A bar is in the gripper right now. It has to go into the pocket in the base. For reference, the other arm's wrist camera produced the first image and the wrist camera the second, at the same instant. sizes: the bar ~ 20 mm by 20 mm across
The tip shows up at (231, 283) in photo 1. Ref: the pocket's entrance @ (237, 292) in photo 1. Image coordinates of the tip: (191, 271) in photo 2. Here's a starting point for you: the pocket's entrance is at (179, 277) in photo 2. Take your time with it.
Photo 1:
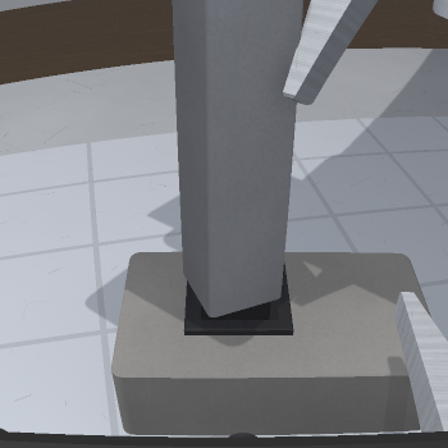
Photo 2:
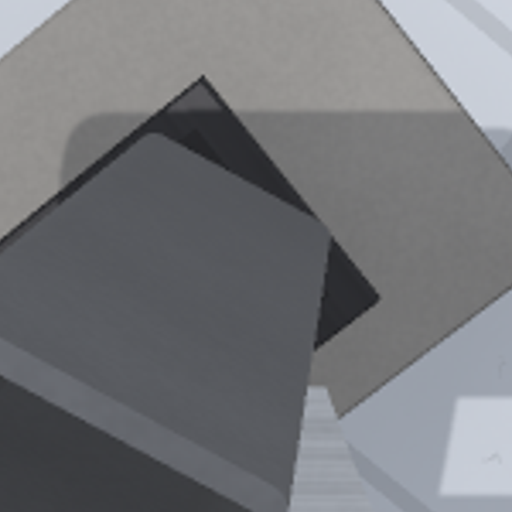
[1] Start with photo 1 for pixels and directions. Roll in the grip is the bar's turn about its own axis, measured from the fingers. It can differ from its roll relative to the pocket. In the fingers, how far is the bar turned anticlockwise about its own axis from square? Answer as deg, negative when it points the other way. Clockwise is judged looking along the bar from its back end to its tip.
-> -29
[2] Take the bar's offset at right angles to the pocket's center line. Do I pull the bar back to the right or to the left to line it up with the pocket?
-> right
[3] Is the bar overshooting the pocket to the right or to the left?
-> left
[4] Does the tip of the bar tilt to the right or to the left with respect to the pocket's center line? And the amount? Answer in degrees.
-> 0°
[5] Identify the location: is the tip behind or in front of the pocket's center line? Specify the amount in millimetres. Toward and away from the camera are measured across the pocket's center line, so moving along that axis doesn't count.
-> 0.1 mm in front
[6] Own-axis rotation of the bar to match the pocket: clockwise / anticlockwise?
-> Clockwise
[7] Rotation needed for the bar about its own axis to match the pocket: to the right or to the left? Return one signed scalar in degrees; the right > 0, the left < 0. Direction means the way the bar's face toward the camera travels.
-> -23
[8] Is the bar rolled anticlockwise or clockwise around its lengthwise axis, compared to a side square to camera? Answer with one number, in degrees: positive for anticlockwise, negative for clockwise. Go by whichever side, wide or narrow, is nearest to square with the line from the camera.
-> 24
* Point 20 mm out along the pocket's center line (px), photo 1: (239, 231)
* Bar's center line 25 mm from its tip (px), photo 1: (232, 202)
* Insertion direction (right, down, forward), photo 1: [0.00, 0.73, 0.68]
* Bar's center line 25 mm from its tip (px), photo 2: (162, 321)
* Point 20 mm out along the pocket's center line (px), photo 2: (156, 316)
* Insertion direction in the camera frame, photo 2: [0.03, -0.25, 0.97]
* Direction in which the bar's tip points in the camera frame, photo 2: [0.03, -0.25, 0.97]
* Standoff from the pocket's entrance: 3.1 mm
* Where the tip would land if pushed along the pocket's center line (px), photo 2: (194, 266)
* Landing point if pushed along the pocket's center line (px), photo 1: (231, 292)
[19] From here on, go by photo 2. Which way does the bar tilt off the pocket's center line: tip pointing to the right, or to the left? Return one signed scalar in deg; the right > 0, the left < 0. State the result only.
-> 0
